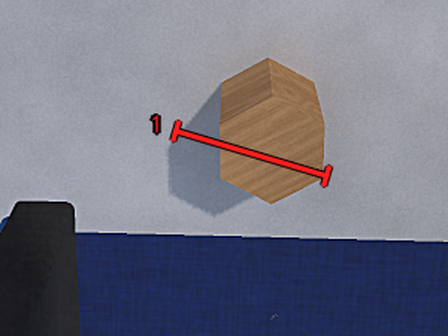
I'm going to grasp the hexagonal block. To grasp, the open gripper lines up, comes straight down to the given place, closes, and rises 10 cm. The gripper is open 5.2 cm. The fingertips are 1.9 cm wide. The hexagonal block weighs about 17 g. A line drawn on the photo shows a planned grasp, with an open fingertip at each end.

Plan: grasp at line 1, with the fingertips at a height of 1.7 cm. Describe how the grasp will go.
It's held firmly, and lifts cleanly.
